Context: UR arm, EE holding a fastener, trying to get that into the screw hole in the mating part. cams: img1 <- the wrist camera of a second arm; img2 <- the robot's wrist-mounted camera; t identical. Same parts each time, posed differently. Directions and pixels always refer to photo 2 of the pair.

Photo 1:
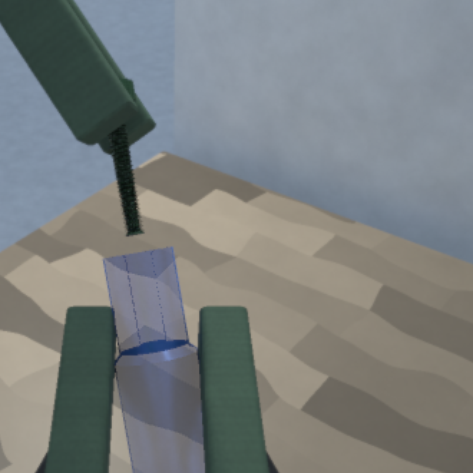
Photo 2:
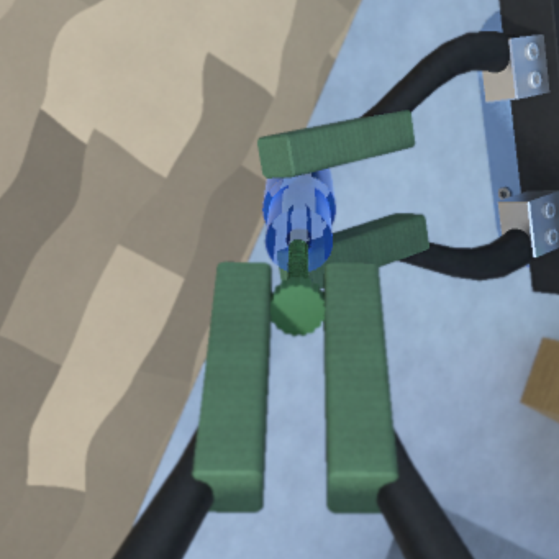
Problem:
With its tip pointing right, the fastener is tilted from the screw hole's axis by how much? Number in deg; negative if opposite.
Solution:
0
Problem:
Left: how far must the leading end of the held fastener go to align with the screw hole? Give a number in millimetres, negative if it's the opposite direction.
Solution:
-0.1
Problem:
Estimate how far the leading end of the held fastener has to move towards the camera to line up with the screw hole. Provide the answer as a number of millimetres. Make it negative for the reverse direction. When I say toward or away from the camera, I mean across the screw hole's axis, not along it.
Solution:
-0.1
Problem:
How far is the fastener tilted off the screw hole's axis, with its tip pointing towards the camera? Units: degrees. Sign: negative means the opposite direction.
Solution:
0
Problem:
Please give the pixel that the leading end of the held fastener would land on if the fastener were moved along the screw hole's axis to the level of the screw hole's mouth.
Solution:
(298, 241)
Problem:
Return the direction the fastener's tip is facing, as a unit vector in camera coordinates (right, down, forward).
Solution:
[0.00, -0.34, 0.94]

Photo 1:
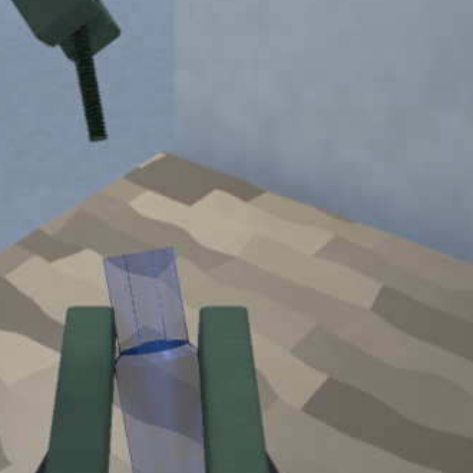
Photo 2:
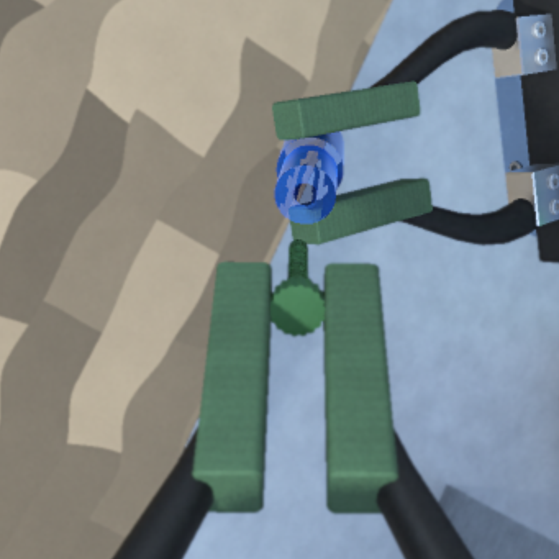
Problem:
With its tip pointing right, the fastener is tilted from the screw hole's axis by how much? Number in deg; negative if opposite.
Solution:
-3
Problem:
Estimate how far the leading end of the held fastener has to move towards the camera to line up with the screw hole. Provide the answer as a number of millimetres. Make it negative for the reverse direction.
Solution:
3.8
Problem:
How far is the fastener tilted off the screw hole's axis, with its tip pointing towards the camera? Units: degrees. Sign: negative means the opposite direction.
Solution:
-1
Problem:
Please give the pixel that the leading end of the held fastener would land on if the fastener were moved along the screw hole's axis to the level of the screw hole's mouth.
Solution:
(304, 211)
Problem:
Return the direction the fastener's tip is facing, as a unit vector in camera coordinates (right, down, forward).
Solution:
[0.00, -0.34, 0.94]

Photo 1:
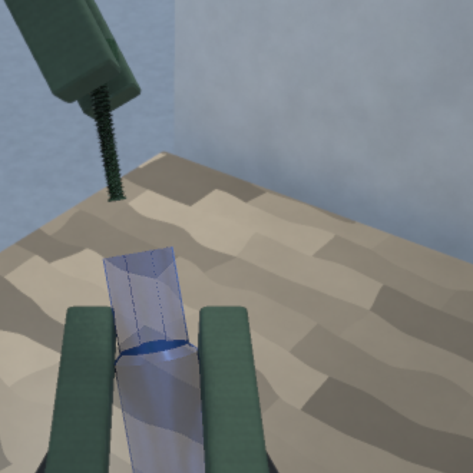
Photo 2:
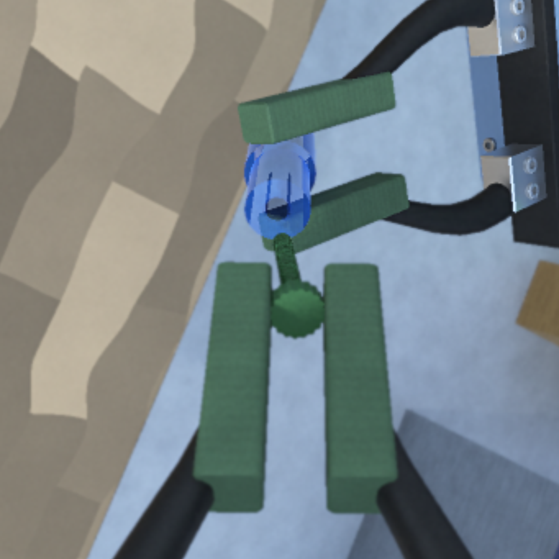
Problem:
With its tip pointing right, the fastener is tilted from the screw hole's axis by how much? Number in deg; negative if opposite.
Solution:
-6
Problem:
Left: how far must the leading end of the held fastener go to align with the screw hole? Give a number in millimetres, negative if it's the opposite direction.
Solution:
1.3
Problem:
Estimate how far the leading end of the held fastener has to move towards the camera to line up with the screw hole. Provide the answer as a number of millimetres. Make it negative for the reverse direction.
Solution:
1.9
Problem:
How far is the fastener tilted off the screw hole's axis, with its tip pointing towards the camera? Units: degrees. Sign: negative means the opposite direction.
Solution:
-2
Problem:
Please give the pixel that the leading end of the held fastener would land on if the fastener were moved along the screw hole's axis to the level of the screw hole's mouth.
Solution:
(283, 218)
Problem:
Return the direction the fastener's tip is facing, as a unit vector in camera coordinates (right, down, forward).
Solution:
[-0.12, -0.41, 0.91]
